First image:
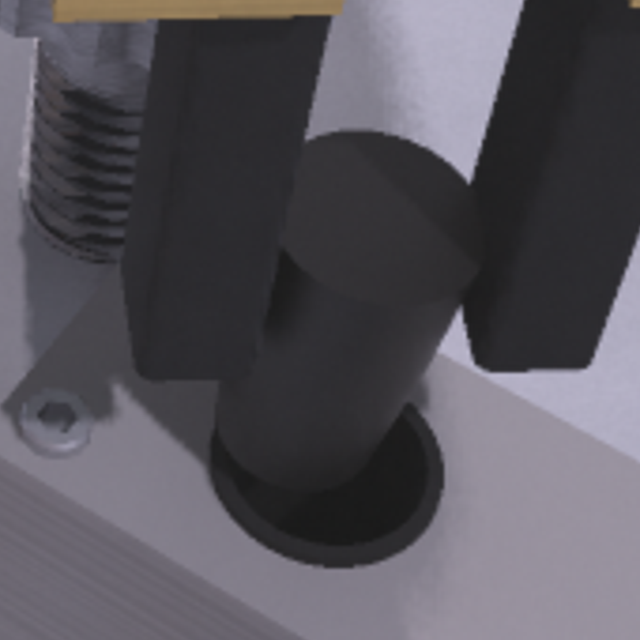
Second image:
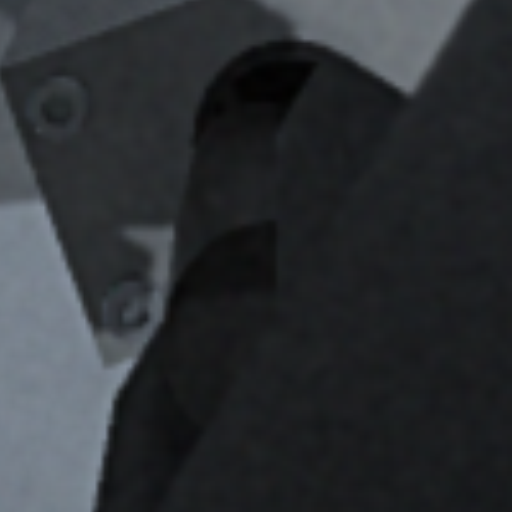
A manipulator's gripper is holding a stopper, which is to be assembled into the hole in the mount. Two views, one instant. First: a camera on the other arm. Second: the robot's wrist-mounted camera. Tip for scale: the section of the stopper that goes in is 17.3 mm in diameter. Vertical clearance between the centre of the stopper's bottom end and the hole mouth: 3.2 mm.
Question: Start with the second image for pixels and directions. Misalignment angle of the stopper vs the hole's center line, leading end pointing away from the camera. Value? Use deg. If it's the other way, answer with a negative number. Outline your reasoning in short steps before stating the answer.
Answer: If it were straight, the stopper would be seen about 27° from end-on
It's seen about 23° from end-on
Its rear end leans 27 - 23 = 4° towards the camera, so its leading end points away from the camera
Answer: +4
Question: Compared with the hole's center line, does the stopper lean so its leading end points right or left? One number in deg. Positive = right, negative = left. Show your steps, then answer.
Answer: Leading end at [259, 173]
20 mm back along its center line: [267, 269]
If it were straight, that would be at [256, 285]
The difference has a component of 11.3 px right
At about 11.13 px/mm, that's 11.3 / 11.13 = 1.0 mm
Its rear end leans asin(1.0 / 20) = 3° that way, so its leading end points left
Answer: -3
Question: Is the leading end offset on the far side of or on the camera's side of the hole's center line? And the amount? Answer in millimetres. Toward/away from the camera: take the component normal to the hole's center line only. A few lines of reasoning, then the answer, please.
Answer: The second image: leading end at [259, 173], hole at [291, 142]
The first image: leading end at [294, 422], hole at [327, 459]
Let g be the gap along the axis, d the offset away from the second image's camera, and s the offset to the right in the second image
s ≈ -3.3 mm
In the second image it looks 2.8 mm out along the axis: 0.43 g + 0.9 d + 0.02 s = 2.8
In the first image it looks 2.4 mm out along the axis: 0.57 g - 0.65 d - 0.51 s = 2.4
Solving: g = 3.2 mm, d = 1.7 mm
Answer: 1.7 mm to the far side
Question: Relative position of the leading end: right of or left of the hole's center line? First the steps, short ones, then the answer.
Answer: Leading end at [259, 173], hole at [291, 142]
Gap along the axis ≈ 3.2 mm
Pushed straight in, it lands at [260, 158]
Its miss has a component of 30.9 px left
Scale that way ≈ 9.36 px/mm
Offset = 30.9 / 9.36 = 3.3 mm
Answer: Left
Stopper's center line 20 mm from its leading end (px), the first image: [347, 293]
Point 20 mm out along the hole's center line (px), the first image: [361, 331]
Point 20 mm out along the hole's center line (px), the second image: [292, 247]
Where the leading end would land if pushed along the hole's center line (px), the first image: [289, 442]
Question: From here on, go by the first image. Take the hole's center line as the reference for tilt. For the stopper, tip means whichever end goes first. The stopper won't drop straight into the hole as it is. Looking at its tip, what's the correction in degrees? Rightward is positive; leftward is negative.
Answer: +5°
